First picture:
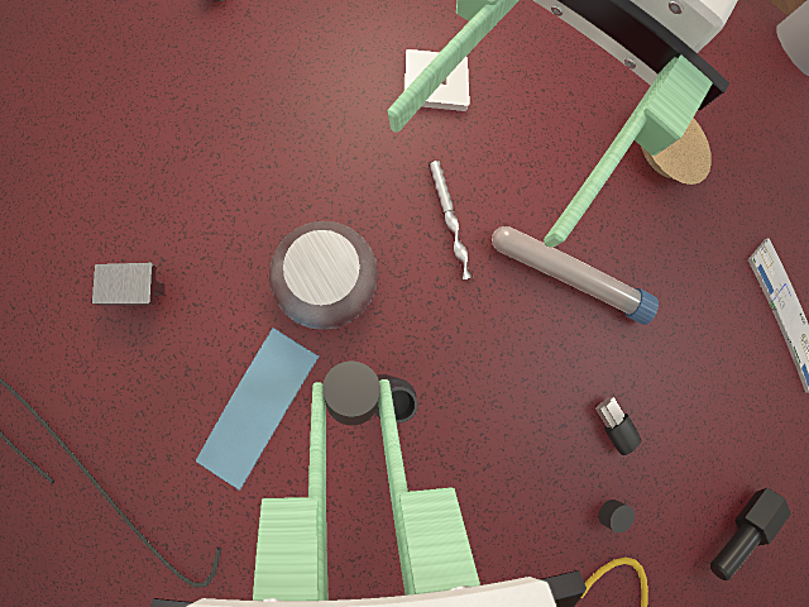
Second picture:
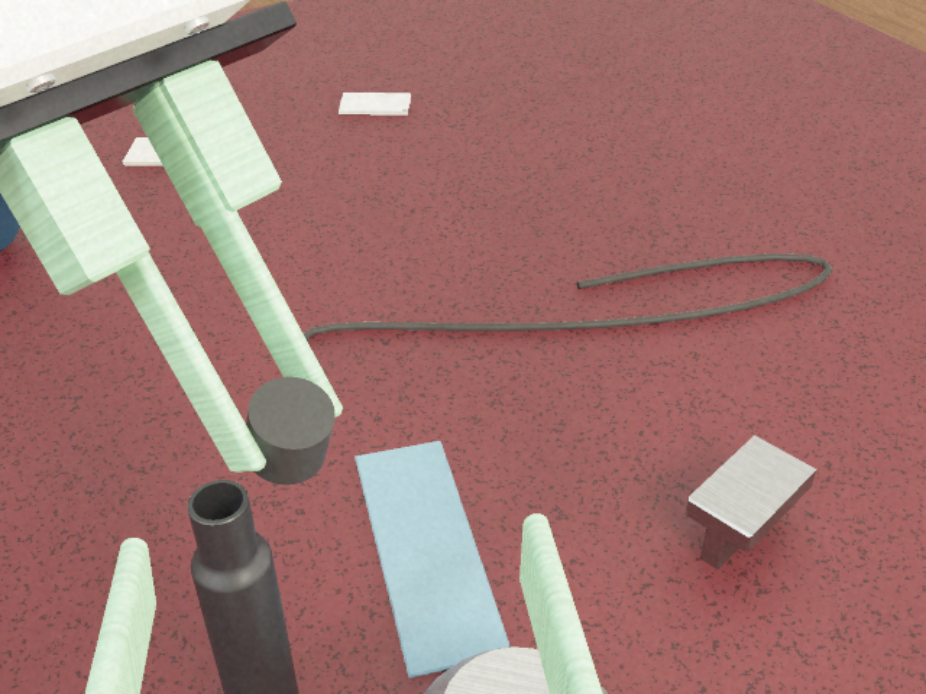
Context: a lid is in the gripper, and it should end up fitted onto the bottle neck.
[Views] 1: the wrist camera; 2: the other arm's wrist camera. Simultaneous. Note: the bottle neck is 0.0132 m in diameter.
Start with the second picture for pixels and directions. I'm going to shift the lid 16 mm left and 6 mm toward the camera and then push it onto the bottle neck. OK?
Not yet. Tilt the lid's tail end 9° left and 16° away from the camera, pivoting on its leading end. Then make that move, and slide it straight on.

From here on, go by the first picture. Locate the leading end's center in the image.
(351, 400)

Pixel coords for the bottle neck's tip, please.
(399, 404)

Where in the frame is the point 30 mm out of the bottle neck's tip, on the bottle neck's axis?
(411, 413)

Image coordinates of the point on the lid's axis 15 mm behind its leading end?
(351, 388)

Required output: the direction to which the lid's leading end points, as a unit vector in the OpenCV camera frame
[-0.10, 0.44, 0.89]

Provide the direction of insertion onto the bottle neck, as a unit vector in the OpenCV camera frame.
[-0.12, 0.13, 0.98]

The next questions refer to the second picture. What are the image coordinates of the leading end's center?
(285, 449)

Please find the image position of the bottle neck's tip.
(217, 501)

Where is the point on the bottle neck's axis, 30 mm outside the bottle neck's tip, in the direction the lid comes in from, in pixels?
(194, 398)

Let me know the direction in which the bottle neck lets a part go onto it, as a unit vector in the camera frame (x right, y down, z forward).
[0.01, 0.77, 0.63]

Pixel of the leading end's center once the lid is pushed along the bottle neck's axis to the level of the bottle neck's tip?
(287, 465)

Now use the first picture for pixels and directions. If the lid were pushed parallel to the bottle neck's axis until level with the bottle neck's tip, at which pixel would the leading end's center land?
(351, 399)

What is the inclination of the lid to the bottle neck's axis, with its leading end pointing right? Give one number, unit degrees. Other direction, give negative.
1

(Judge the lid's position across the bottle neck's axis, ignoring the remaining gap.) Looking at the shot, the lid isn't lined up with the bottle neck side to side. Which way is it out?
Left
